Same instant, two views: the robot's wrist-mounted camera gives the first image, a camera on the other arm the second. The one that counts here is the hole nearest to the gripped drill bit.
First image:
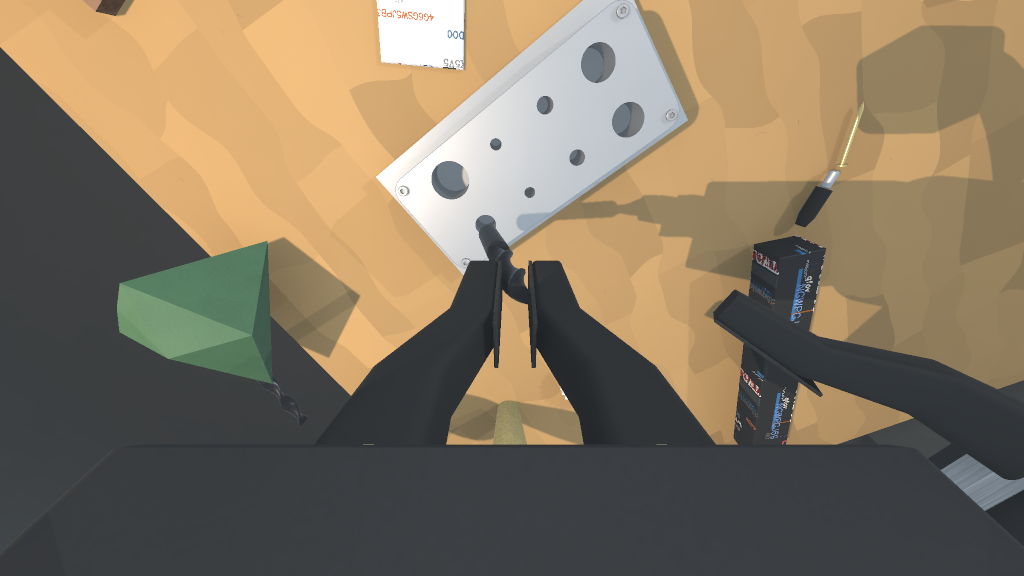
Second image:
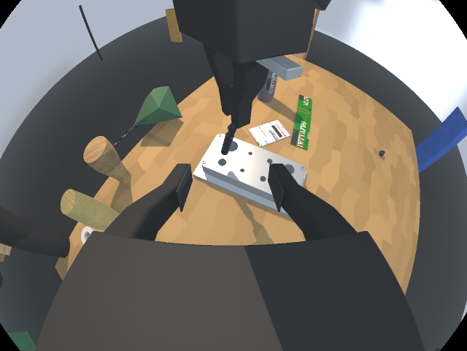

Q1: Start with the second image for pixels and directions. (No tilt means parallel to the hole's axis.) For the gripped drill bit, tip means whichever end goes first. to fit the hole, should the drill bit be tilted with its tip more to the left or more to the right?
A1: right
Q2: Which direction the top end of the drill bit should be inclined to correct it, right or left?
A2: It should be inclined to the left.
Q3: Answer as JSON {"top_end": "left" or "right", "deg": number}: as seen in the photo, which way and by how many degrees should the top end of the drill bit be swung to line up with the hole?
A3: {"top_end": "left", "deg": 10}
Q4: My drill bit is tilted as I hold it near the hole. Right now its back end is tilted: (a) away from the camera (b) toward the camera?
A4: b
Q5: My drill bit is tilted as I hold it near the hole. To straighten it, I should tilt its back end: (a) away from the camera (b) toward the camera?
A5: a
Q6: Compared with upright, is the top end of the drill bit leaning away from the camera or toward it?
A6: toward
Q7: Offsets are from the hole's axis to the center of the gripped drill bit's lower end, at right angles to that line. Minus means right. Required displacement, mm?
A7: 3.6 mm
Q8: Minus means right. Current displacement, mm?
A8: -3.6 mm
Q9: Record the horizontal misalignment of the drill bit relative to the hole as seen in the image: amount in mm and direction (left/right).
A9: 3.6 mm right
